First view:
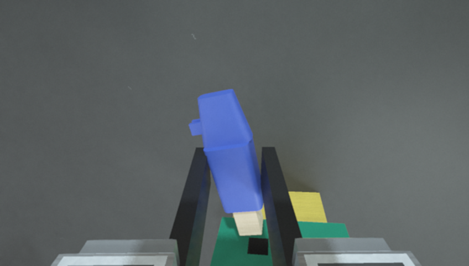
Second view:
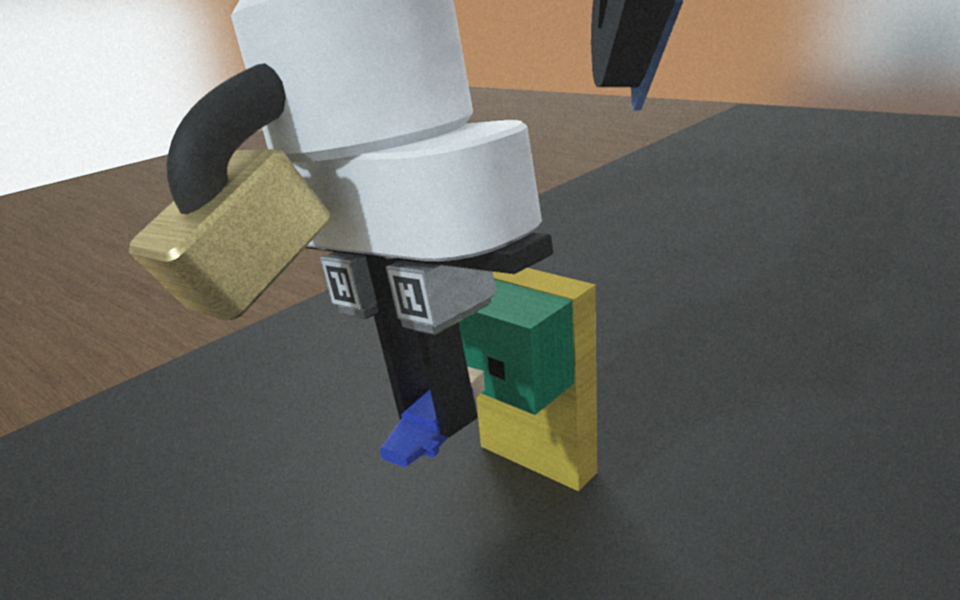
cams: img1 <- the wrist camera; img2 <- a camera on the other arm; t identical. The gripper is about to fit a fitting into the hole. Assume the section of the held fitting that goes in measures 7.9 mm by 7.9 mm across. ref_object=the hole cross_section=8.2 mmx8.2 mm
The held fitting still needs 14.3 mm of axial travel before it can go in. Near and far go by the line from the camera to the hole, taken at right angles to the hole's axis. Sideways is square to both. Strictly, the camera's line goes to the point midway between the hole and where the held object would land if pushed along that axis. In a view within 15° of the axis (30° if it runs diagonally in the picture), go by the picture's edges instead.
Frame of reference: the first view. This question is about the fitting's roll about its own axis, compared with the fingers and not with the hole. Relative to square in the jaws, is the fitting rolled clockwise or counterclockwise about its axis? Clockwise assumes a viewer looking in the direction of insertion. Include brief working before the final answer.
Across its tip, its midline runs from (241, 227) to (262, 226)
Square in the fingers, that would run from (241, 228) to (262, 224)
So it's rolled about 10° clockwise
Answer: Clockwise
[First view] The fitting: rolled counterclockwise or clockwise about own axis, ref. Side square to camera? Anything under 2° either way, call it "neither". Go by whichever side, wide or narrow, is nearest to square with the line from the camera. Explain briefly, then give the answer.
Across its tip, its midline runs from (241, 227) to (262, 226)
Square to the camera, that would run from (241, 230) to (262, 223)
So it's rolled about 18° clockwise
Answer: Clockwise
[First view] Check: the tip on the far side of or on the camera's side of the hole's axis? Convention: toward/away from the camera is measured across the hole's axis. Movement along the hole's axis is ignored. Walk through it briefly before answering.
The first view: tip at (251, 226), hole at (258, 246)
The second view: tip at (475, 377), hole at (496, 368)
Let g be the gap along the axis, d the offset away from the first view's camera, and s the offset to the right in the first view
s ≈ -2.2 mm
In the first view it looks 6.3 mm out along the axis: 0.65 g + 0.76 d + 0.01 s = 6.3
In the second view it looks -1.8 mm across the axis (down is positive): 0.79 d - 0.61 s = -1.8
Solving: g = 14.4 mm, d = -4.0 mm
Answer: Camera's side
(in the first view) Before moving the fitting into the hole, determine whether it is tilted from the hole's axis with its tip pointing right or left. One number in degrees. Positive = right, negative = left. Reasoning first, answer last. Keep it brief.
Tip at (251, 226)
50 mm back along its center line: (216, 96)
If it were straight, that would be at (247, 93)
The difference has a component of 31.7 px left
At about 3.52 px/mm, that's 31.7 / 3.52 = 9.0 mm
Its tail end leans asin(9.0 / 50) = 10° that way, so its tip points right
Answer: 10
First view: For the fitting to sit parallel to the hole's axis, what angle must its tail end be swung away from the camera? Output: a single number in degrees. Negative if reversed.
-1
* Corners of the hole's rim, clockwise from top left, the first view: (248, 237), (268, 238), (268, 255), (247, 253)
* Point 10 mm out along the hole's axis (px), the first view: (257, 227)
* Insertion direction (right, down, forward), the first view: [0.05, 0.90, 0.43]
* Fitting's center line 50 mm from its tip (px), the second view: (394, 456)
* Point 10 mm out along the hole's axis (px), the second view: (479, 380)
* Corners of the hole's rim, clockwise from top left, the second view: (487, 356), (504, 362), (505, 380), (488, 374)
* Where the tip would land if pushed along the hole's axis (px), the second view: (499, 360)
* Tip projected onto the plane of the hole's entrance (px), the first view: (252, 254)
